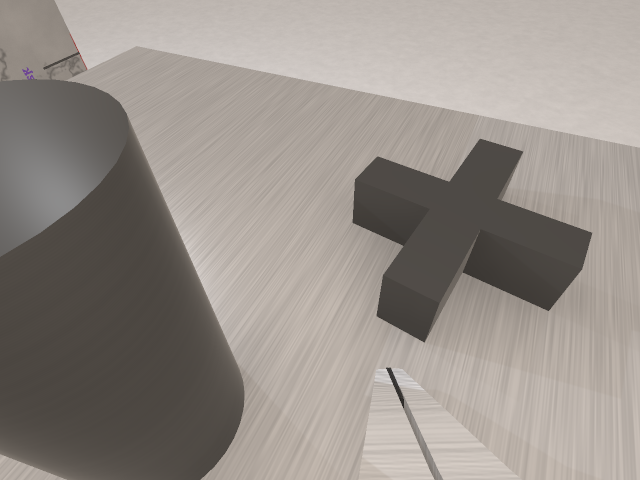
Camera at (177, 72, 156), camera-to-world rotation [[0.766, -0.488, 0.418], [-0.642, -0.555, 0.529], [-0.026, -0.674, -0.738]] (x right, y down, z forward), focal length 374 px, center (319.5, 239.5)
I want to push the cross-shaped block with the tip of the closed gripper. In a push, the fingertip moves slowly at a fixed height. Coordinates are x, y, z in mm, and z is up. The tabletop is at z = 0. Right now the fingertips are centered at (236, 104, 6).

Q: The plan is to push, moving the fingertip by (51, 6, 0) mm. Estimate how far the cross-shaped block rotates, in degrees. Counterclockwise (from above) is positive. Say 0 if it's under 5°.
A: 10
